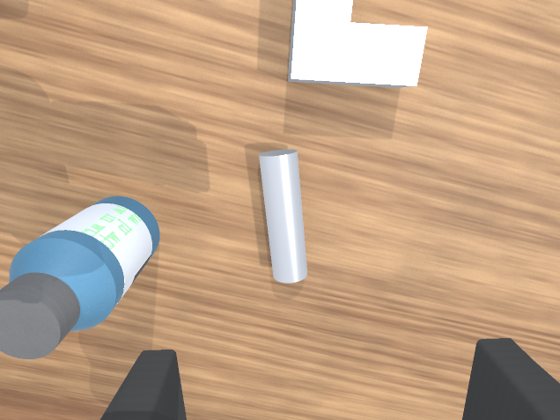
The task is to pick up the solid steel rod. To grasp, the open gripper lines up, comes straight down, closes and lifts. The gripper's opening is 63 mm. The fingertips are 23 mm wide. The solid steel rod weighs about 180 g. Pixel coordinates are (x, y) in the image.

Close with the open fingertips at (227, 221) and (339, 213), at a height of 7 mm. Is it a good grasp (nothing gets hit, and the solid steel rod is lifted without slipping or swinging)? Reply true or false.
true
